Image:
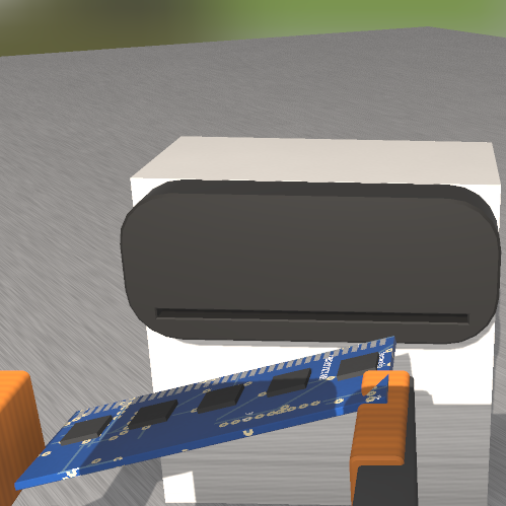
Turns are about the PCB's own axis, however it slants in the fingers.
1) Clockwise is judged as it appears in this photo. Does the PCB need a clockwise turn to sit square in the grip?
Yes

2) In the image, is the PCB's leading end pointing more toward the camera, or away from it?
Away

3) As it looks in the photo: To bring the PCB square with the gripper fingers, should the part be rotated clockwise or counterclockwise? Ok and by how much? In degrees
14.2° clockwise
